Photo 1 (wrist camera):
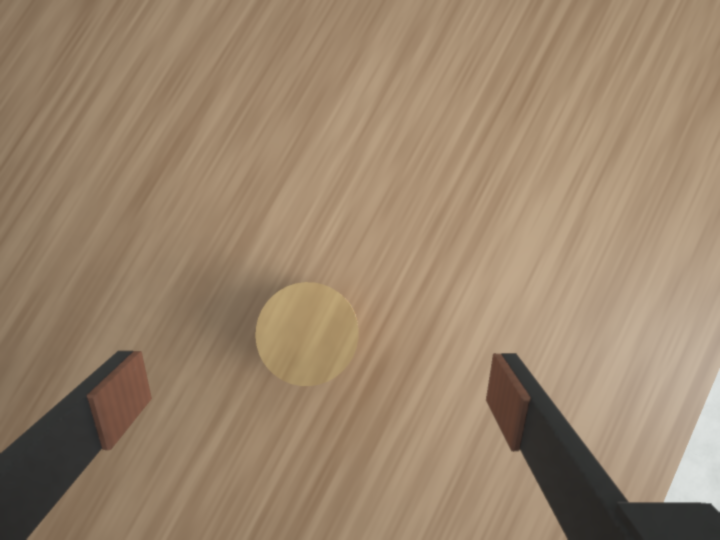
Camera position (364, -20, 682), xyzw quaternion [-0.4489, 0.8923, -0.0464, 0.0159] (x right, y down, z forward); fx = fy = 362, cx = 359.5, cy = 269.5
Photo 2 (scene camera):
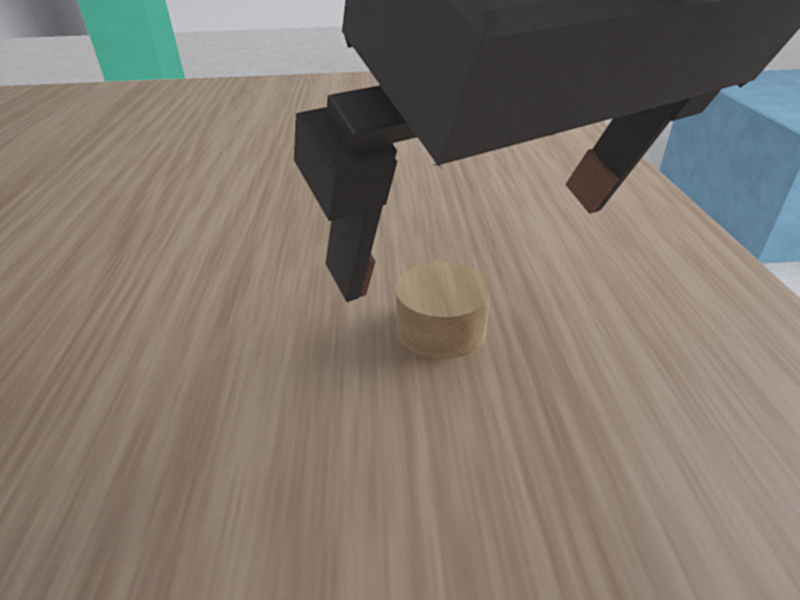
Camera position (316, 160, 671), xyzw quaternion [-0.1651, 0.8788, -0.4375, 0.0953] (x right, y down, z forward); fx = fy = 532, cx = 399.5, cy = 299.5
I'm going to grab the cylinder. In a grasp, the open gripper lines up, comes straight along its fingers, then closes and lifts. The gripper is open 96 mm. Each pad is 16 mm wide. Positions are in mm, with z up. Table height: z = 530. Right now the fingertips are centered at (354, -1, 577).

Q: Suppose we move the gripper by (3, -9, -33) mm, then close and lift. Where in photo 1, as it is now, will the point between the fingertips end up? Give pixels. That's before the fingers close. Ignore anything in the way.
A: (342, 339)

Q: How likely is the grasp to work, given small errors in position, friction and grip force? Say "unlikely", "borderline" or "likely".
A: likely

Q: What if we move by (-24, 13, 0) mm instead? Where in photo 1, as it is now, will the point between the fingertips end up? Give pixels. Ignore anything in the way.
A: (330, 476)

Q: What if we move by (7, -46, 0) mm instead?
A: (430, 259)
